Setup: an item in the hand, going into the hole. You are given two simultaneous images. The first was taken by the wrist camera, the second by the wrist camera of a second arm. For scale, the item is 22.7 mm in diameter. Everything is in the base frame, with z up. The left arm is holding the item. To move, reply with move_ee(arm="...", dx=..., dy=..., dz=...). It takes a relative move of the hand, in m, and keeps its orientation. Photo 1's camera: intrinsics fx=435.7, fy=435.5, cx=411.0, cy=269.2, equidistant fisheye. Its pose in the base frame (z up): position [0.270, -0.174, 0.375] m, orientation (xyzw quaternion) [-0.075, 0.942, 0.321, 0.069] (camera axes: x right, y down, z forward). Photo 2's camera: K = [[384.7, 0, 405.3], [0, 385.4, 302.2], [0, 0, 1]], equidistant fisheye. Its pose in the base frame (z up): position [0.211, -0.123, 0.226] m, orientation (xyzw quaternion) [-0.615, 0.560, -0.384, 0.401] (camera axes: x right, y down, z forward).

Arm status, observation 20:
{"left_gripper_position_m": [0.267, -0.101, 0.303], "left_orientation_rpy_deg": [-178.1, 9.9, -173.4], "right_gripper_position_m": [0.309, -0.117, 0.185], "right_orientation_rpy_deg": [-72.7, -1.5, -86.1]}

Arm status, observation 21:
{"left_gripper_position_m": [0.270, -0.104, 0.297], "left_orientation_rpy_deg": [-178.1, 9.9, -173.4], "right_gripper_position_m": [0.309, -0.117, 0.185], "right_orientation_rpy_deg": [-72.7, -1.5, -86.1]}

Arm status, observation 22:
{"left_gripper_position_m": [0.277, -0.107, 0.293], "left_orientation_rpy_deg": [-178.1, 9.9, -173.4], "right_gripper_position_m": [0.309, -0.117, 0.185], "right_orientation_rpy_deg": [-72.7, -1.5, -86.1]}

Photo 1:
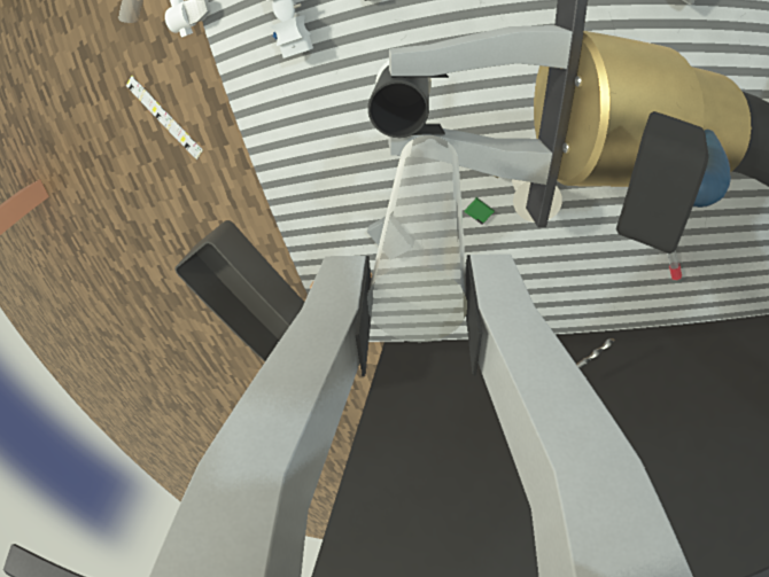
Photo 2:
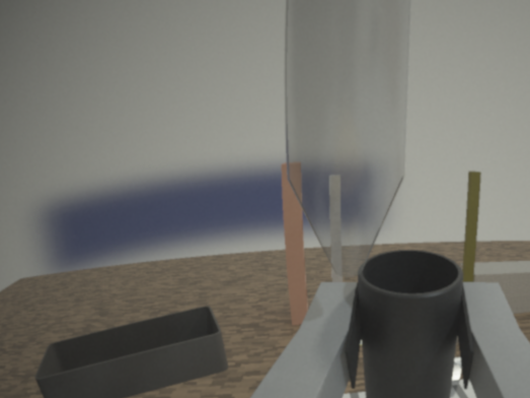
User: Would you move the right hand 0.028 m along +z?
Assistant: move_ee(arm="right", dx=0.000, dy=0.000, dz=0.028)

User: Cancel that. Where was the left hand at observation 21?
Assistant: [0.270, -0.104, 0.297]

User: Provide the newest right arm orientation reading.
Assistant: [-72.7, -1.5, -86.1]
